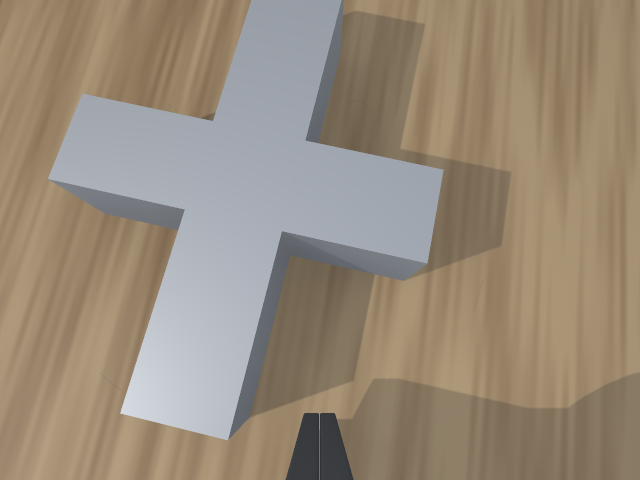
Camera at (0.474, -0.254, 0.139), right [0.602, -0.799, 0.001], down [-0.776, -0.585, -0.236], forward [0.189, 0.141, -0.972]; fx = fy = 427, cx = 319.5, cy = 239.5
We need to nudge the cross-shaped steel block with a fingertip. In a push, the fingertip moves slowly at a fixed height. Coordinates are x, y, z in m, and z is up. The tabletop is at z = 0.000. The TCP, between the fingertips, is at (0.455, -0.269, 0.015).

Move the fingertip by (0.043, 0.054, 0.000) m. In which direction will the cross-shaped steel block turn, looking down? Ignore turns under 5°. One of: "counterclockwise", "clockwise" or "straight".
straight

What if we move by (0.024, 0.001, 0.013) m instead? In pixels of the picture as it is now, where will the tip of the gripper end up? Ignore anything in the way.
(375, 361)
